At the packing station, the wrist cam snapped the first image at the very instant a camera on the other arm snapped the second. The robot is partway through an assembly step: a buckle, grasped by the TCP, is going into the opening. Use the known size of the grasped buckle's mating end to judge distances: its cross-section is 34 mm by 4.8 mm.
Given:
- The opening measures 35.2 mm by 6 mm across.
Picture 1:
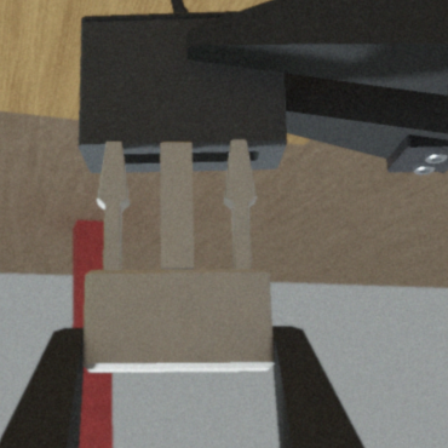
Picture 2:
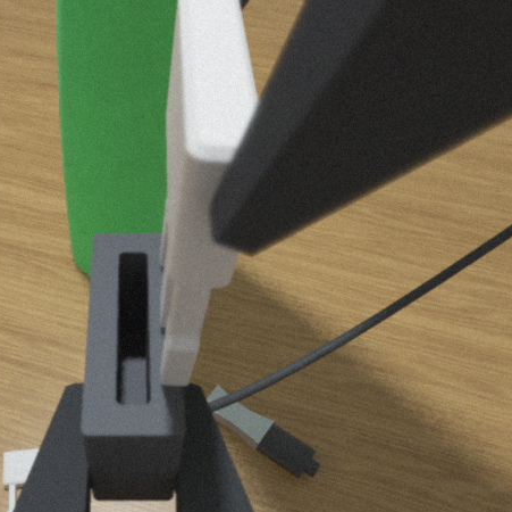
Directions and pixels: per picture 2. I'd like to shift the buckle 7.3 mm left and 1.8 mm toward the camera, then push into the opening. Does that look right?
No. Tilt the buckle's tail end 2° left, pivoting on its leading end. Then make that move, and guide it straight in.
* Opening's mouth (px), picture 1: (182, 157)
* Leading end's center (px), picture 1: (176, 145)
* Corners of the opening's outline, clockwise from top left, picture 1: (105, 154), (260, 150), (257, 161), (109, 164)
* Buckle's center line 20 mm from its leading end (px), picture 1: (177, 232)
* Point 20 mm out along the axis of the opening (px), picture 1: (183, 241)
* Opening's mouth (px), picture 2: (133, 320)
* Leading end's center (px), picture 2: (172, 314)
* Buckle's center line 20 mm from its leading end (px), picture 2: (186, 236)
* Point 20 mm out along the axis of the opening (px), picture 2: (133, 243)
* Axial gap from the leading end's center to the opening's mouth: 0.3 mm
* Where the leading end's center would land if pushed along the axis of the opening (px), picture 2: (172, 315)
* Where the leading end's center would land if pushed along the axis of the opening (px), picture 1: (176, 144)
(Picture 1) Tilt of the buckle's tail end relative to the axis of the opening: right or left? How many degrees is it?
0°
